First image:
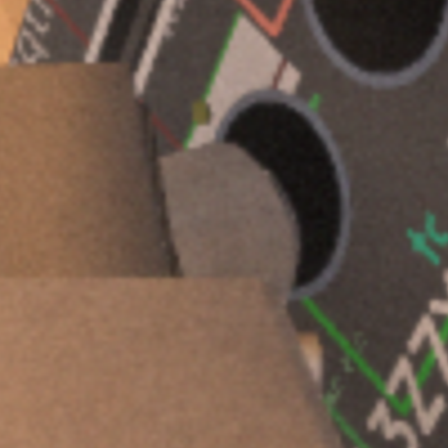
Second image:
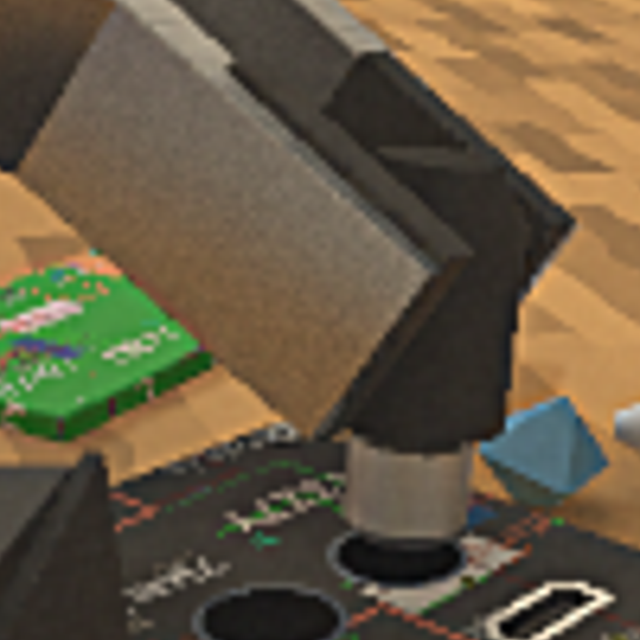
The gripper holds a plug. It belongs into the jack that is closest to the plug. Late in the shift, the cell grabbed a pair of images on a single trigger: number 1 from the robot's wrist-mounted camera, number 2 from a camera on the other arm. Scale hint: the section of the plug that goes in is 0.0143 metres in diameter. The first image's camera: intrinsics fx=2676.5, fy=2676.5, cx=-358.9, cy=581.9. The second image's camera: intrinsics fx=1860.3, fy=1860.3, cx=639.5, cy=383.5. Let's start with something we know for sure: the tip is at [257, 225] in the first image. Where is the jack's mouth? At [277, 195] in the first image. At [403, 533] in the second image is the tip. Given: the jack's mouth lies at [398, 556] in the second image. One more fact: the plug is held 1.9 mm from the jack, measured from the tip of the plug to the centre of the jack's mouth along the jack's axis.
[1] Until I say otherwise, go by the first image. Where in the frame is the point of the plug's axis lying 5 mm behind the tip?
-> [203, 243]
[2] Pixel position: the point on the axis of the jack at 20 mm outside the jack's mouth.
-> [62, 246]
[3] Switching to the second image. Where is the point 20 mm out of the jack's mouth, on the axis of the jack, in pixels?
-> [404, 393]
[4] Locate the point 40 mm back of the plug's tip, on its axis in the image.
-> [437, 192]
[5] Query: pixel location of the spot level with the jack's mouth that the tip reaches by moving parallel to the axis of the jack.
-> [402, 548]
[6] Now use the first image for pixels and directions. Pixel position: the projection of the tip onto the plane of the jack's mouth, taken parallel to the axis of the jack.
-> [276, 220]
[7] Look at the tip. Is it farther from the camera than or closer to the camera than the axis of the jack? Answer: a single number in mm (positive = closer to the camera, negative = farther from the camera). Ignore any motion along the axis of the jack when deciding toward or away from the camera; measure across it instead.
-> -0.7
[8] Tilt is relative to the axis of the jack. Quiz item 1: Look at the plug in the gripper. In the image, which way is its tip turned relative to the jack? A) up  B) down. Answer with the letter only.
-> A
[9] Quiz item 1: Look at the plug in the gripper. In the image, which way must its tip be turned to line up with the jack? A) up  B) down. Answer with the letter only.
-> B
